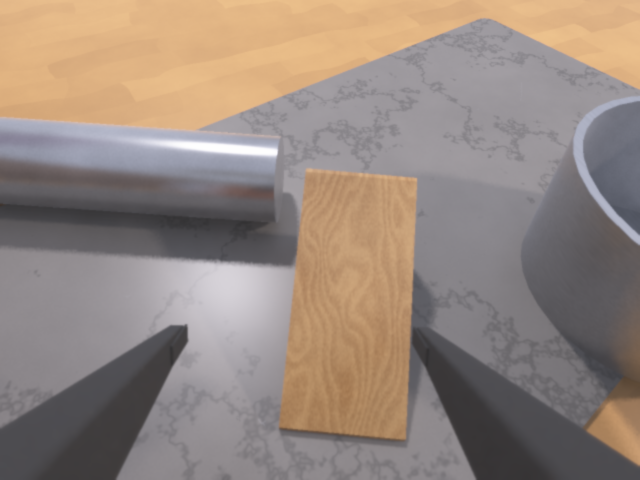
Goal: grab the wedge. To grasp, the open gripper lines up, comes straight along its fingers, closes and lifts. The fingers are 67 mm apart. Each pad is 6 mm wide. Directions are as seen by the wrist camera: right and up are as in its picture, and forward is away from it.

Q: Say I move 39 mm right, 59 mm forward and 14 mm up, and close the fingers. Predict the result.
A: A finger hits the wedge on the way in.

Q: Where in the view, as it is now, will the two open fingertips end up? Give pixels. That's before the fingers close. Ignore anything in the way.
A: [320, 269] and [470, 272]

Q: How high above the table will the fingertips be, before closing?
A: 10 mm
